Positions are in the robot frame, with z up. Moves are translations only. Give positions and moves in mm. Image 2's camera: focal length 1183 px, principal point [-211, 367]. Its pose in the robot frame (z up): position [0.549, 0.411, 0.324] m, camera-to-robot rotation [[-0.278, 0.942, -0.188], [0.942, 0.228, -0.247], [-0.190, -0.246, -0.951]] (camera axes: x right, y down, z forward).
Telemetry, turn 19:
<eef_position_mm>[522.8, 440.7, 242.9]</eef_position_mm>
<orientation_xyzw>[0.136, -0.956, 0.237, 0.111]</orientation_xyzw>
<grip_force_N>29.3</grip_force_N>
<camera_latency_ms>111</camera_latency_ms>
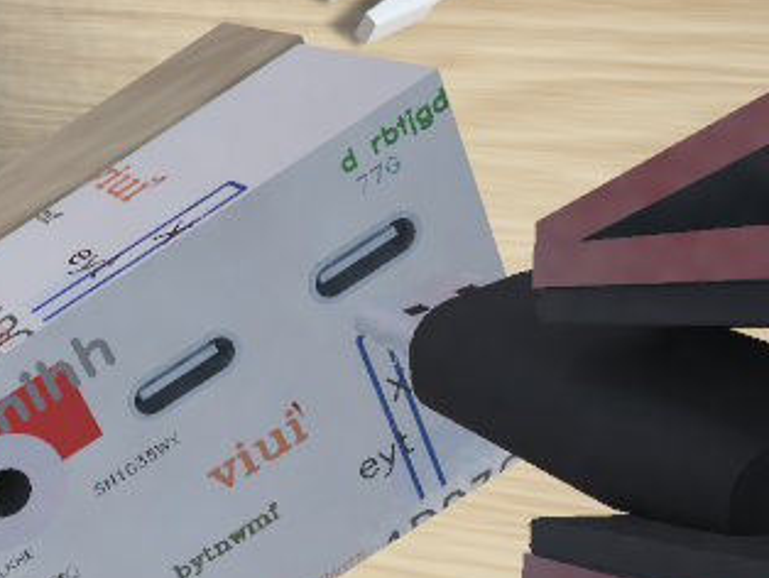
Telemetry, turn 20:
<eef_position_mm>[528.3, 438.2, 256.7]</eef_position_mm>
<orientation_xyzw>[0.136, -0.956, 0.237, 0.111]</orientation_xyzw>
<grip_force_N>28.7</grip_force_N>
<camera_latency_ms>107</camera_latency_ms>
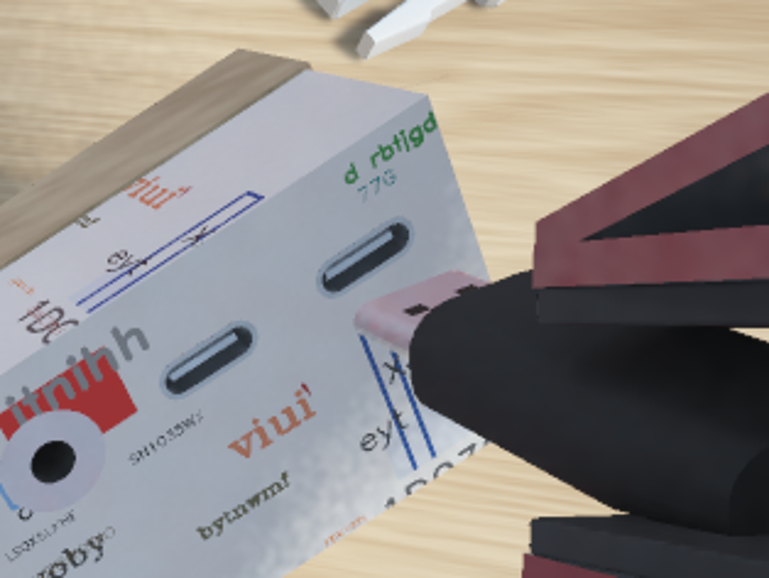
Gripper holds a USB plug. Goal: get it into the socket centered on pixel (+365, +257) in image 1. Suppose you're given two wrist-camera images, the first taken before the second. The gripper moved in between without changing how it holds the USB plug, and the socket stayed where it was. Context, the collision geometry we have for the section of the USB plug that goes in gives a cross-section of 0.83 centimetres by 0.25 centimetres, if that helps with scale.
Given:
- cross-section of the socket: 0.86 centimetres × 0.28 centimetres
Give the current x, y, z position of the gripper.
[528.3, 438.2, 256.7]

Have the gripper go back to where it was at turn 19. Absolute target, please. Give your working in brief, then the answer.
Now at [528.3, 438.2, 256.7]
Move by [-5.5, 2.5, -13.8]
x: 528.3 - 5.5 = 522.8
y: 438.2 + 2.5 = 440.7
z: 256.7 - 13.8 = 242.9
=> [522.8, 440.7, 242.9]

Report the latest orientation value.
[0.136, -0.956, 0.237, 0.111]
